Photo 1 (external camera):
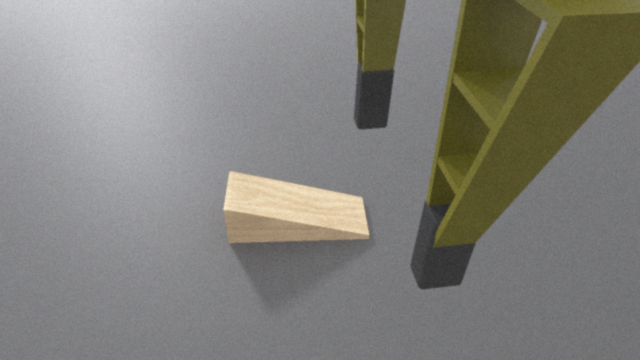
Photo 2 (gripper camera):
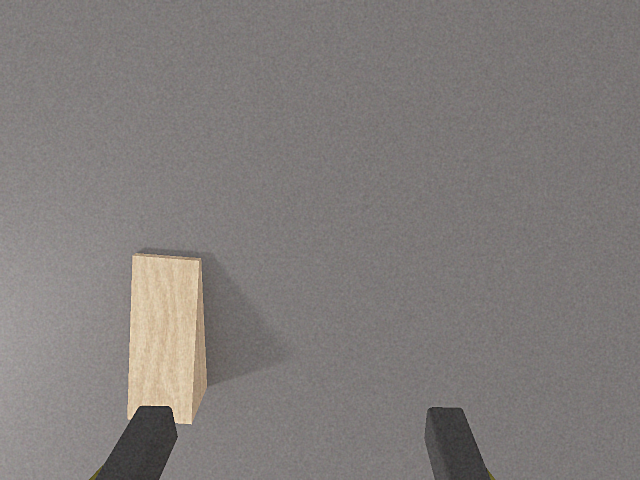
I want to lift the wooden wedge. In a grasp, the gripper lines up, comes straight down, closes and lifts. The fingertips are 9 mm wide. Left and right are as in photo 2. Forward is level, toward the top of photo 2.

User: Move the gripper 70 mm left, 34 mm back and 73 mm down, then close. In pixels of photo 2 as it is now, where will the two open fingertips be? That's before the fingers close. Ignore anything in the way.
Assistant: [98, 349] and [236, 349]

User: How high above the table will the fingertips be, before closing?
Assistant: 12 mm

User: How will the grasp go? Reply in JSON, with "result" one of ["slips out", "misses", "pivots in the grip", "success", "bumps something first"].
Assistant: {"result": "success"}
